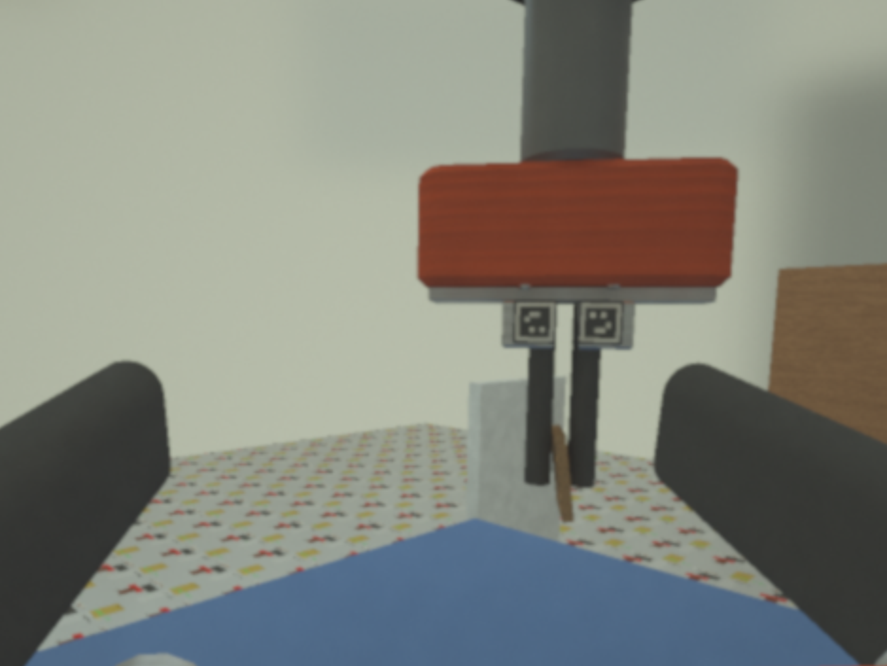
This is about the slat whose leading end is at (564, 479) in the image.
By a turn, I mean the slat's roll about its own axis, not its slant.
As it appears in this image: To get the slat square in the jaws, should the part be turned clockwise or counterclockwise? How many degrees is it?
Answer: clockwise, 8°
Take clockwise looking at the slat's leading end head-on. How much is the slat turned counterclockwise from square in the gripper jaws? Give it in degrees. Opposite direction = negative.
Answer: 8
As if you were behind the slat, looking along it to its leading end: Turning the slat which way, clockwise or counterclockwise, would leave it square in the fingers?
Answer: counterclockwise
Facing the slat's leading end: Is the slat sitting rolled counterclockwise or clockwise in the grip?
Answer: counterclockwise
